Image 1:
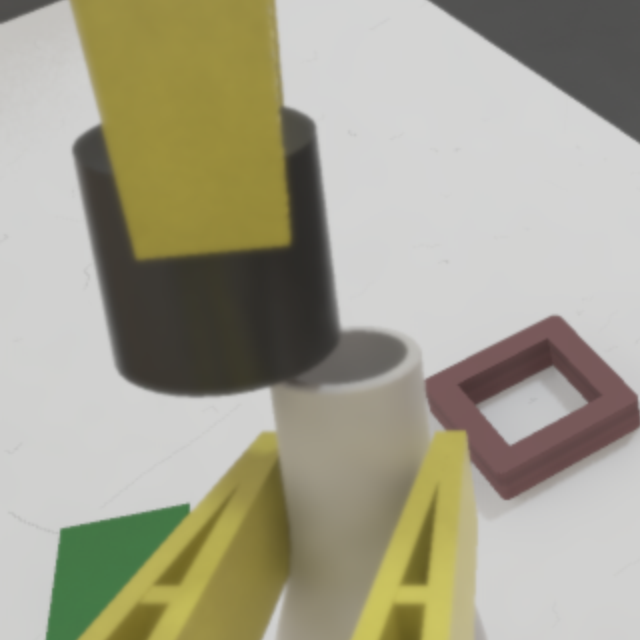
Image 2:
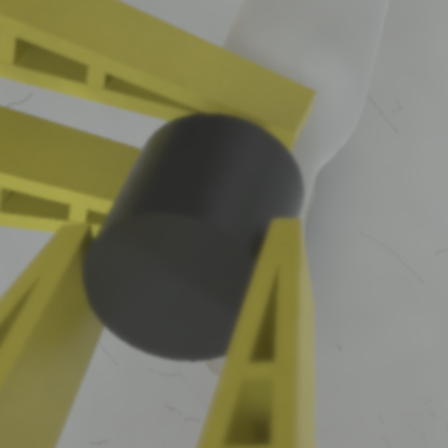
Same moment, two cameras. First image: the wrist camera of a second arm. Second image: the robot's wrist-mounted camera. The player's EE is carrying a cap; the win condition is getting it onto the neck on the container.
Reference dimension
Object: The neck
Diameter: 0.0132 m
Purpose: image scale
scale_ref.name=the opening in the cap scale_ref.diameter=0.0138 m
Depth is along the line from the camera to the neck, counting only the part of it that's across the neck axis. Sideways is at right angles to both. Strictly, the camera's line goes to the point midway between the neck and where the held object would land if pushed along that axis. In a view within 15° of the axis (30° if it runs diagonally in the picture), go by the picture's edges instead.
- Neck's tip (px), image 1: (345, 356)
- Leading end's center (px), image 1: (230, 346)
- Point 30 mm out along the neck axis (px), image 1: (304, 23)
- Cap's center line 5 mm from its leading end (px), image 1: (222, 294)
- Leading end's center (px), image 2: (221, 182)
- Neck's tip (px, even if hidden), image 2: (238, 238)
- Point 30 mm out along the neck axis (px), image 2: (177, 420)
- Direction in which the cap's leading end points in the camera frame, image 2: [0.03, -0.51, 0.86]
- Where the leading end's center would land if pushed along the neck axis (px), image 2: (225, 171)
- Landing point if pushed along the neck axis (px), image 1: (234, 369)
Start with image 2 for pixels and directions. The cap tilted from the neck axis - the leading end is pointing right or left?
Right
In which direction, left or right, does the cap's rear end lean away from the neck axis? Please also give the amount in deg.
2° left
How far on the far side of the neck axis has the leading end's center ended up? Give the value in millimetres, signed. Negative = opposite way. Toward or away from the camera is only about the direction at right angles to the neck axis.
-8
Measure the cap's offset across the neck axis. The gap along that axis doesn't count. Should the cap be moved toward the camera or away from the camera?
away from the camera
